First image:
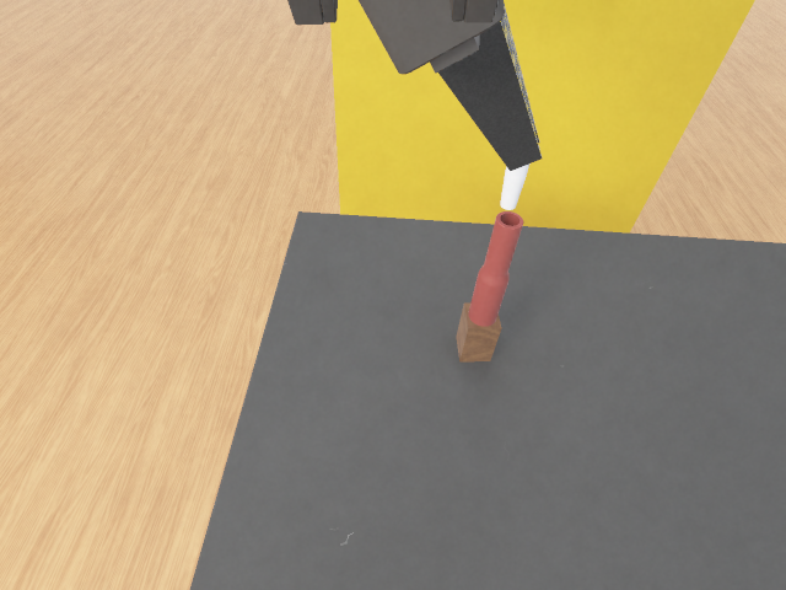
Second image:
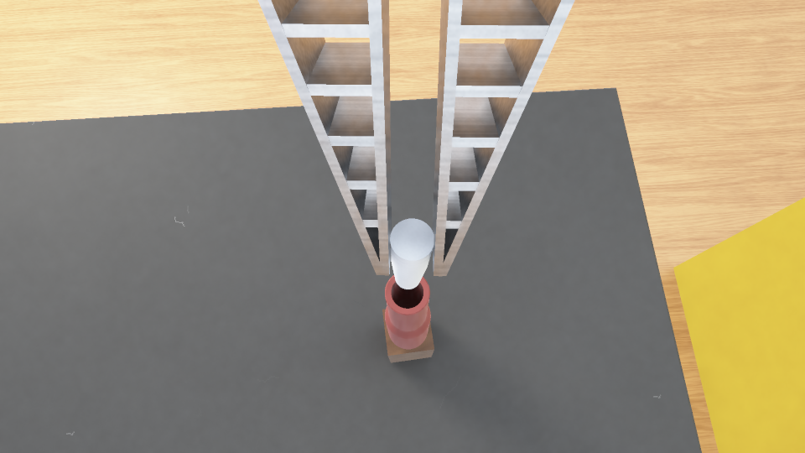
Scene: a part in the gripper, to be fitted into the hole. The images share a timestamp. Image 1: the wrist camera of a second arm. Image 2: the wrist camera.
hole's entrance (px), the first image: [509, 219]
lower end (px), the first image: [507, 205]
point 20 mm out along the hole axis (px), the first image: [517, 191]
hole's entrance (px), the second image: [407, 292]
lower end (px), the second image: [408, 276]
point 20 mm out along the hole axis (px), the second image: [407, 279]
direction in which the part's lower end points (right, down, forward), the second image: [-0.02, 0.35, 0.94]
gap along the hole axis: 9.9 mm
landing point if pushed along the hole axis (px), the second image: [408, 283]
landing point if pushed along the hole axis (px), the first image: [504, 218]

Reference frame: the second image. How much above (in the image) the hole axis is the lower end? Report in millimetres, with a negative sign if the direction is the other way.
3.4

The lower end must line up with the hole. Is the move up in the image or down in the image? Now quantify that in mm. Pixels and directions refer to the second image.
down, 3.4 mm

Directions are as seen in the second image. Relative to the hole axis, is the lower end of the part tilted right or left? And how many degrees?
left, 2°
